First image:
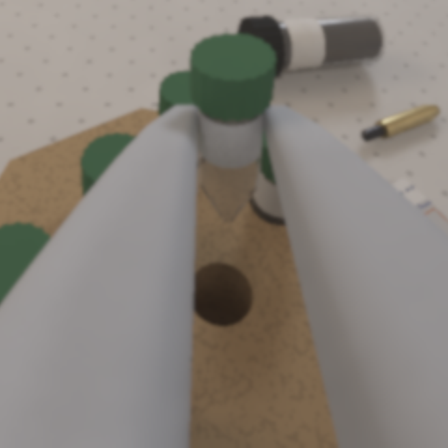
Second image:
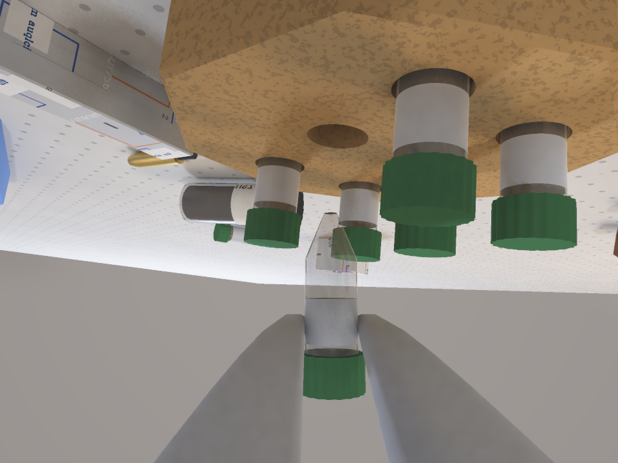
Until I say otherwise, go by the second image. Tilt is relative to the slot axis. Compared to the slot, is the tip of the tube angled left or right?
Left.
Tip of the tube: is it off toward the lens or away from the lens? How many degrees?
Toward the lens, 3°
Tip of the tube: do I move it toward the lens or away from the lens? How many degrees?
Away from the lens, 3°
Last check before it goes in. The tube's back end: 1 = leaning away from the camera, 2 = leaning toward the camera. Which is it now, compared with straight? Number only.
1
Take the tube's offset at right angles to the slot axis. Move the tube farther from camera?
No
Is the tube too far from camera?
Yes
